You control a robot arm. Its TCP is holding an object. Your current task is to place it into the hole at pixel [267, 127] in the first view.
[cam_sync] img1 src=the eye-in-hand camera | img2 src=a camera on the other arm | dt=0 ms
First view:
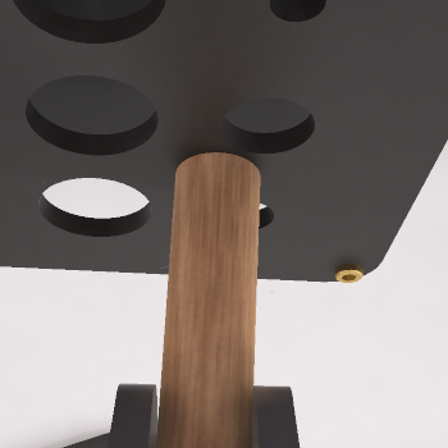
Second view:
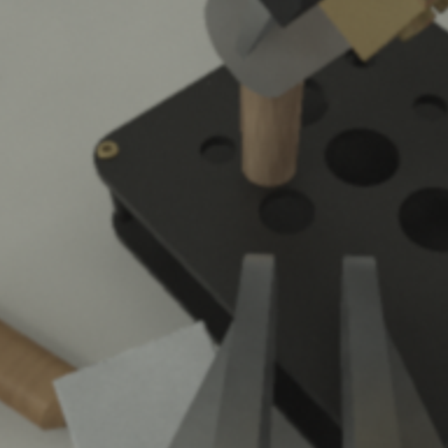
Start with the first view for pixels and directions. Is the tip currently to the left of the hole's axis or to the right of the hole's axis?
Left
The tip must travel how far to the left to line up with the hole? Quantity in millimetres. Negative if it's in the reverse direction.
-7.7
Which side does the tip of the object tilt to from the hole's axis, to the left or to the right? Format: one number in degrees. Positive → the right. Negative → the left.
2
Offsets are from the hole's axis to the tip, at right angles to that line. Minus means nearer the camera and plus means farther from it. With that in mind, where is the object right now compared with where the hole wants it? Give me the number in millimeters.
+12.7 mm
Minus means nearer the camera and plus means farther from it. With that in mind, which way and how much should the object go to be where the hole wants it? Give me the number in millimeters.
-12.7 mm
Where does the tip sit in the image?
[217, 176]
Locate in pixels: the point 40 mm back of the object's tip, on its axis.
[205, 409]
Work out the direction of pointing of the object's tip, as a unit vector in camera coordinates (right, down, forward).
[0.06, -0.92, 0.39]
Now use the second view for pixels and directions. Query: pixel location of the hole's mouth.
[286, 211]
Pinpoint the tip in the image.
[269, 165]
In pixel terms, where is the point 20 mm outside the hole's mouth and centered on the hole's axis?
[288, 160]
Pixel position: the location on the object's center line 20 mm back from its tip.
[271, 110]
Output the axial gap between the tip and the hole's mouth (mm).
0.4 mm
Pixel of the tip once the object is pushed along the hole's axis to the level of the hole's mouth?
[269, 166]
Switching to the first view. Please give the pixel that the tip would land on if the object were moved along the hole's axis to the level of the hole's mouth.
[217, 174]
